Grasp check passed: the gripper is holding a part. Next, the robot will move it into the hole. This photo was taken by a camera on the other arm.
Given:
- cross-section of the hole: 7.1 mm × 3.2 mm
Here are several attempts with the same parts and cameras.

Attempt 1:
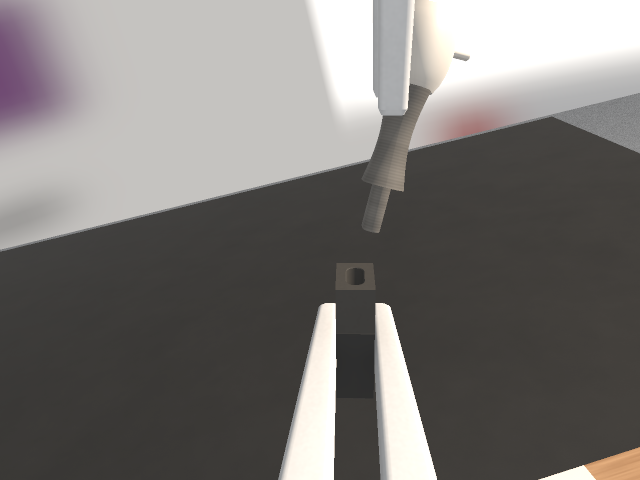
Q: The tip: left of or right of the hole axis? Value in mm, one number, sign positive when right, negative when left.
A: 2.6

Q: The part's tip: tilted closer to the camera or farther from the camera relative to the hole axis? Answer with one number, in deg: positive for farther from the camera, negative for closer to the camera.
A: -15

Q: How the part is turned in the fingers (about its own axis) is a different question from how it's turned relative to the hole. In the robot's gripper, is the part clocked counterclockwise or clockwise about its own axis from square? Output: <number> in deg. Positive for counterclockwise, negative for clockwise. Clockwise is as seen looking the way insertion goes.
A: -2

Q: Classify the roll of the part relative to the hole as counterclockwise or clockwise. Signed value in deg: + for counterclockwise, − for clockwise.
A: 0

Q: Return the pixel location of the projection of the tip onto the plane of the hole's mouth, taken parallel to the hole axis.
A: (369, 281)

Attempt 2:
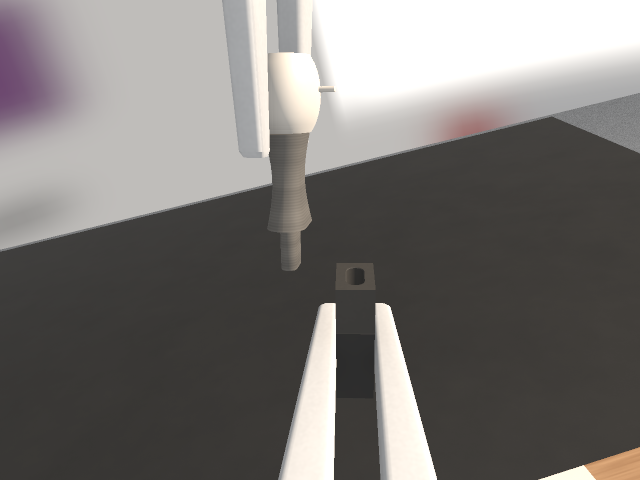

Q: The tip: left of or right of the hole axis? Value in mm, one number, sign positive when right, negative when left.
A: -11.9

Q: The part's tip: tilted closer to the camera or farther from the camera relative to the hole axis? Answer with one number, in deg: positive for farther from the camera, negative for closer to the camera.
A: -9

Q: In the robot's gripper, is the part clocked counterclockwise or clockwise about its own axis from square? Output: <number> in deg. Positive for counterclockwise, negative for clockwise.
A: 11

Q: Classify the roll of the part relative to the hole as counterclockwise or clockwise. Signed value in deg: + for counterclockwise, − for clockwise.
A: -6

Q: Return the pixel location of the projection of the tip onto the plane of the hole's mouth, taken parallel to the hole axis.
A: (291, 274)

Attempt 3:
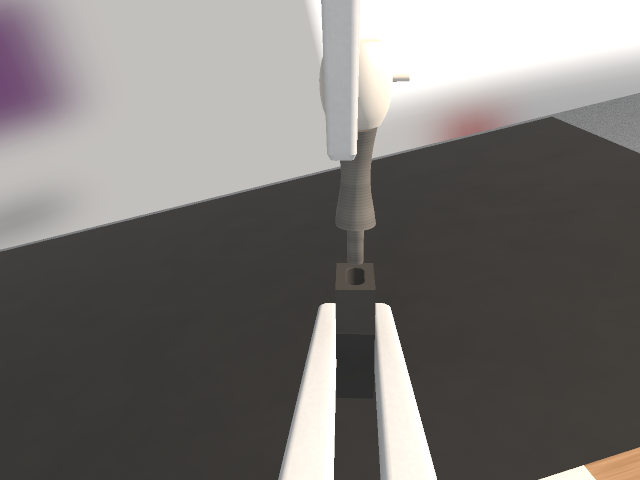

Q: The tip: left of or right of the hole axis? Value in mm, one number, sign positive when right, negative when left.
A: 0.0

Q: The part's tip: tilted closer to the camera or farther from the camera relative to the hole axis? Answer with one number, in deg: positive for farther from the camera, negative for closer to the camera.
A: 0

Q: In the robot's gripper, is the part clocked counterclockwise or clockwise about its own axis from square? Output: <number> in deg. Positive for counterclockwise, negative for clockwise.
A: 0

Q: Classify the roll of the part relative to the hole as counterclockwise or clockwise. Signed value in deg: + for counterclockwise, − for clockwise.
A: 0

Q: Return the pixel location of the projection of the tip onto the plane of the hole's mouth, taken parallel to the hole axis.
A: (355, 275)

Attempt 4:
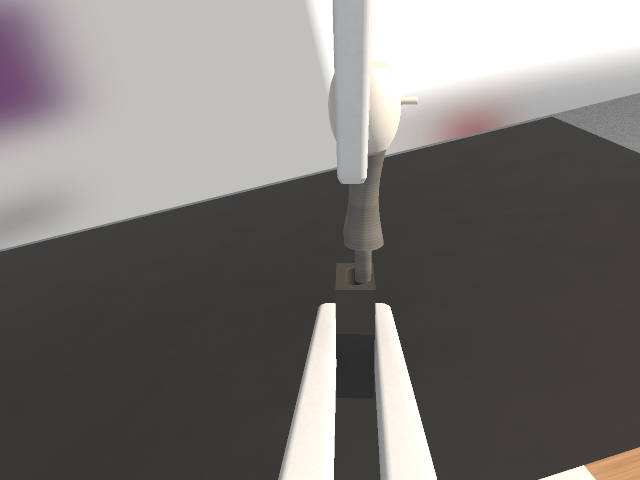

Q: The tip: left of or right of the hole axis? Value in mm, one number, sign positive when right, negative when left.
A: 1.4

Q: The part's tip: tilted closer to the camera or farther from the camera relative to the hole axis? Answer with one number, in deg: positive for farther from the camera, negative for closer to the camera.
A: 1

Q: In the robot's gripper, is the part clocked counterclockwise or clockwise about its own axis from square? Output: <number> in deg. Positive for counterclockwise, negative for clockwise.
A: 0

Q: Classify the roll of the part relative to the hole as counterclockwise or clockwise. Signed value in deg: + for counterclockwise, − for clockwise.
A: 1

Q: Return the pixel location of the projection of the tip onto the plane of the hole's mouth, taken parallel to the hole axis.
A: (362, 275)

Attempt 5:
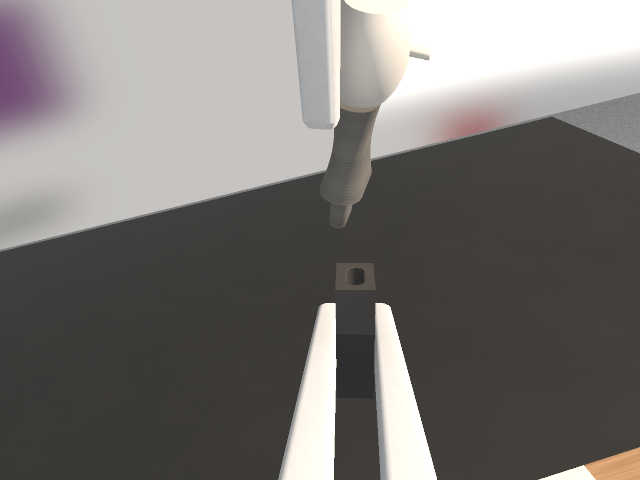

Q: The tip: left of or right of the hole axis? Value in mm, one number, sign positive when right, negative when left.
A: -2.6

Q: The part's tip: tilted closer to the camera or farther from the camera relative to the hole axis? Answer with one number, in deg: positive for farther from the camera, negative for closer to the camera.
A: 21

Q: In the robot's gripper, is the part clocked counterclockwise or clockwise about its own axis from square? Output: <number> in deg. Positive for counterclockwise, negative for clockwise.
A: 3

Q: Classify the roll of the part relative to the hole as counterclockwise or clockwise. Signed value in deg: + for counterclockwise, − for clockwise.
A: -14

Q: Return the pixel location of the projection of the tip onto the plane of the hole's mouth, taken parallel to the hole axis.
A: (340, 280)

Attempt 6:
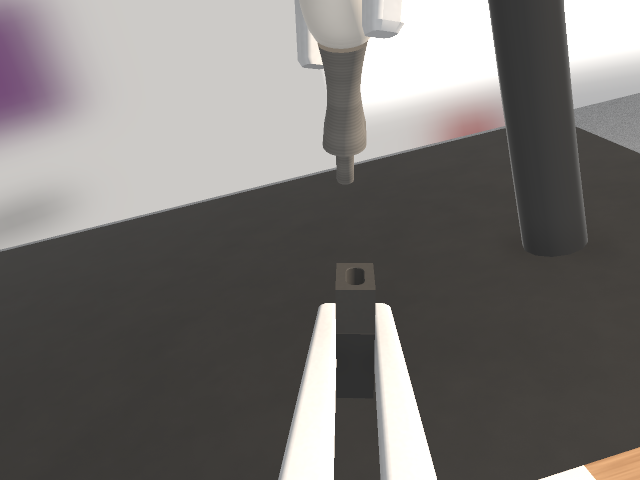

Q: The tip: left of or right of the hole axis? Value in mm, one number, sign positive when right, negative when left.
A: -1.7

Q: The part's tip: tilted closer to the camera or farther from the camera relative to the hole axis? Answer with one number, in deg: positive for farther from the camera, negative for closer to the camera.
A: 20

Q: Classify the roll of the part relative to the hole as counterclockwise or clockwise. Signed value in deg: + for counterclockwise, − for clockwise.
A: -1

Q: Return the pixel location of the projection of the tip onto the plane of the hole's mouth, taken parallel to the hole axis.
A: (345, 276)

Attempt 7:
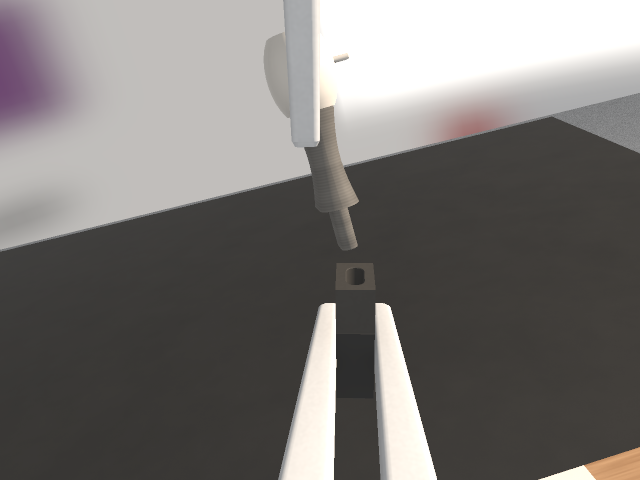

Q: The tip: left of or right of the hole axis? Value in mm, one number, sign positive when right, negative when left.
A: -1.4

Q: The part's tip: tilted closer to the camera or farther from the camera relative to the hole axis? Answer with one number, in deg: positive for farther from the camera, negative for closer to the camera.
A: -9

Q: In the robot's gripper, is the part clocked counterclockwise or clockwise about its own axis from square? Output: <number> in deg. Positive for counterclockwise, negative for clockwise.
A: 8

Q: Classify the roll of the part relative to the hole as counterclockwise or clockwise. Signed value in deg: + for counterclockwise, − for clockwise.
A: 13

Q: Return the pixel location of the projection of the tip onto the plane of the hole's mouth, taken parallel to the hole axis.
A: (347, 276)

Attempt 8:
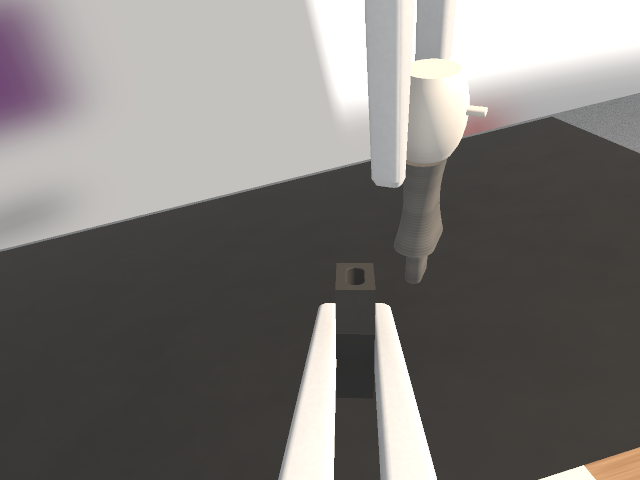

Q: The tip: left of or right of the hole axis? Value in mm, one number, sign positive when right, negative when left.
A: 11.2

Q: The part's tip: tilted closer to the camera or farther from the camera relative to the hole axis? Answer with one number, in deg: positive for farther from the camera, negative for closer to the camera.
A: 9

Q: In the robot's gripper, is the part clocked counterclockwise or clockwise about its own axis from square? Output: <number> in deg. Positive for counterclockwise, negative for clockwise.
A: 5

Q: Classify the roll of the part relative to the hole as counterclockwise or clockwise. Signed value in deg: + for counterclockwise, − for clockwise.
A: -21

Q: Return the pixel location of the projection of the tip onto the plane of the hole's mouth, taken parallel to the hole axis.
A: (415, 276)
